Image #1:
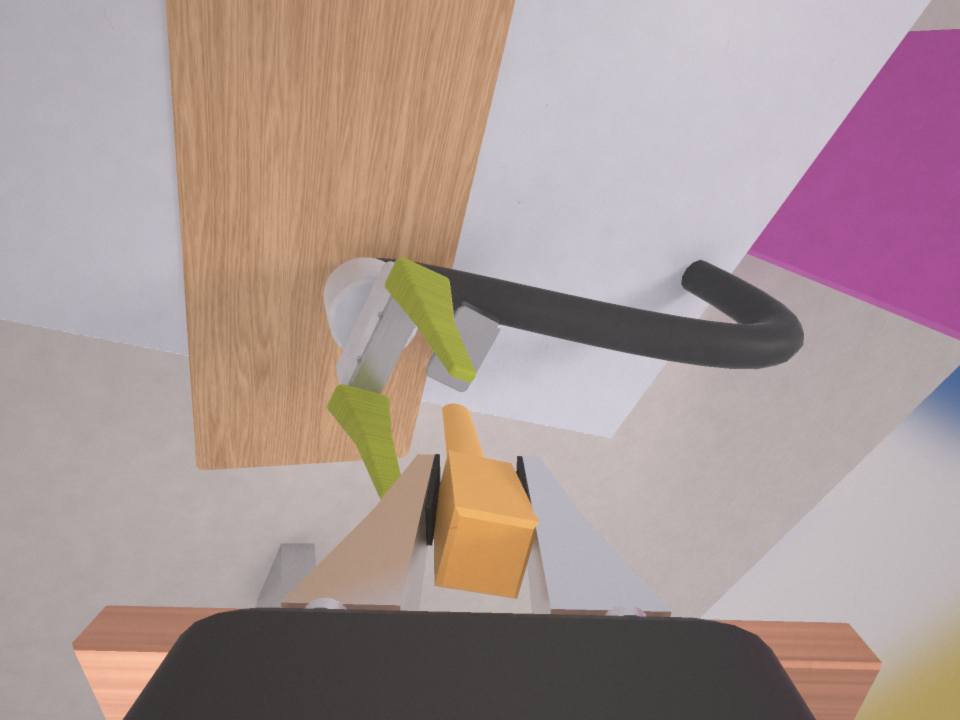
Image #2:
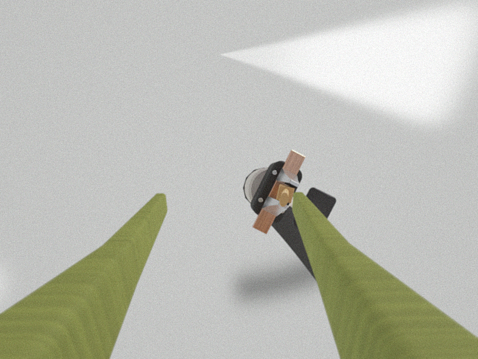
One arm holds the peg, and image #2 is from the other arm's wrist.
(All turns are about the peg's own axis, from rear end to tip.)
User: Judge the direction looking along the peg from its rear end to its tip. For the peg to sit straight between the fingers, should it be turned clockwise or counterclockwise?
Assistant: Counterclockwise
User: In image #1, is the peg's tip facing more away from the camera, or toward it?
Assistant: Away
